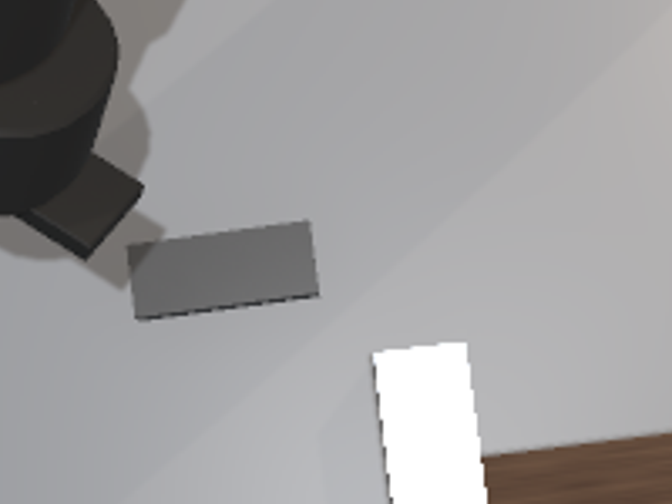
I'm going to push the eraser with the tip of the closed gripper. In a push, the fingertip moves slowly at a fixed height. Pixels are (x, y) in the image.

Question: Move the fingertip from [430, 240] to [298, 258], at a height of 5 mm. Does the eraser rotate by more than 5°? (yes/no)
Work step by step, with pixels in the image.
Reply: In the image, it goes mostly left.
The center of mass is at [224, 271].
The push's line passes through the center of mass.
Pushing left, through the center of mass, slides it with almost no turn.
Answer: no
